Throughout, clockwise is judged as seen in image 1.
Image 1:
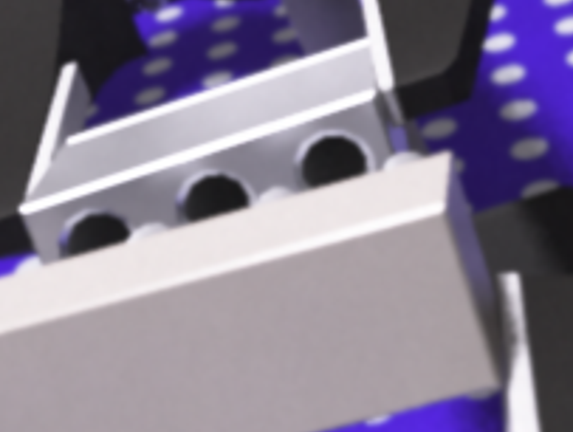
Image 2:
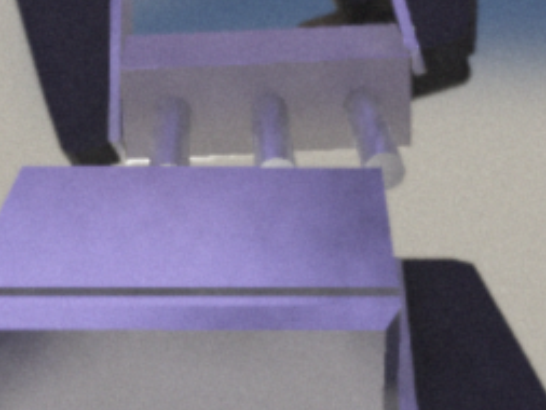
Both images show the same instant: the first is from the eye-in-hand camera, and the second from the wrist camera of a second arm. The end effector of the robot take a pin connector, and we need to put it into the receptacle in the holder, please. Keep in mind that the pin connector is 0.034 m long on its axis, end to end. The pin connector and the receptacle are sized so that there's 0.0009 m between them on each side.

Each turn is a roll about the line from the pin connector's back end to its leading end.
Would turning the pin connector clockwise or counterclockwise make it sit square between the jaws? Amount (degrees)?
Clockwise, 16.8°
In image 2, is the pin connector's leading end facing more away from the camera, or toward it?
Toward
